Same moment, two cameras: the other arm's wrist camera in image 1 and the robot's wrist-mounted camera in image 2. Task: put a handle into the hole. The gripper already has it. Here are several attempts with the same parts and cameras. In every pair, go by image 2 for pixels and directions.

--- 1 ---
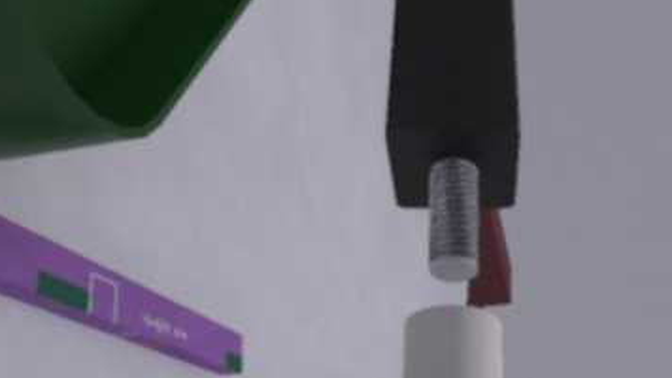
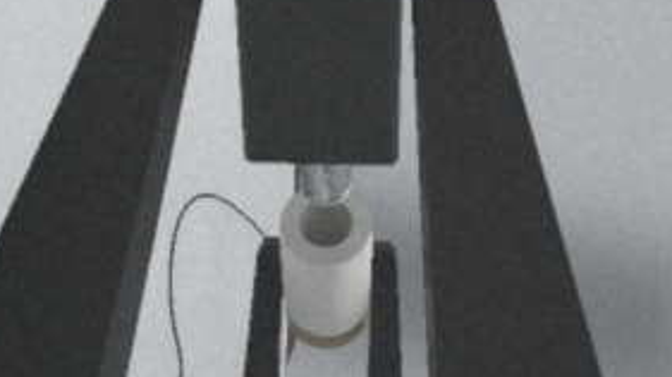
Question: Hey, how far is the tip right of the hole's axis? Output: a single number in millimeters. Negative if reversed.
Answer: 0.0
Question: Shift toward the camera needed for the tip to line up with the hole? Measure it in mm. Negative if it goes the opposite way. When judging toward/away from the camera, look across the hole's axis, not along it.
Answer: 0.0
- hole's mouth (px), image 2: [325, 222]

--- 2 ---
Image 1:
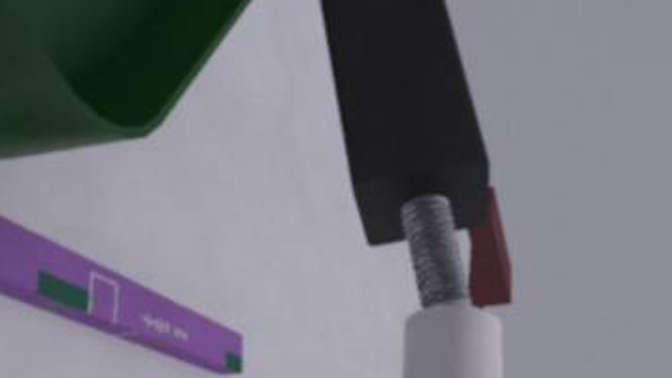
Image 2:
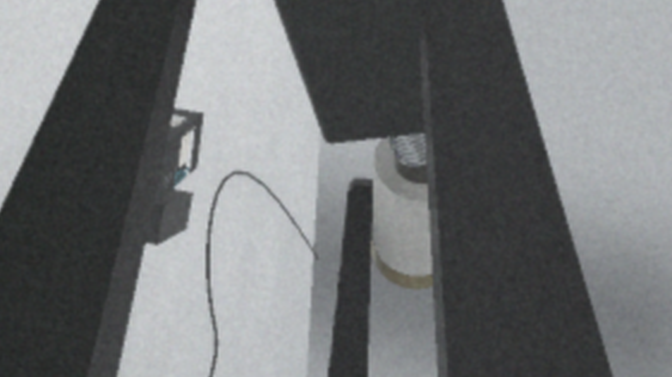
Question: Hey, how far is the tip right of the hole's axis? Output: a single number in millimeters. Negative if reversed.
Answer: -1.0
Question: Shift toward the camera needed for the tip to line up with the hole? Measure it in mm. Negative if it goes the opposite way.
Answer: 1.1
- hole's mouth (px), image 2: [420, 160]
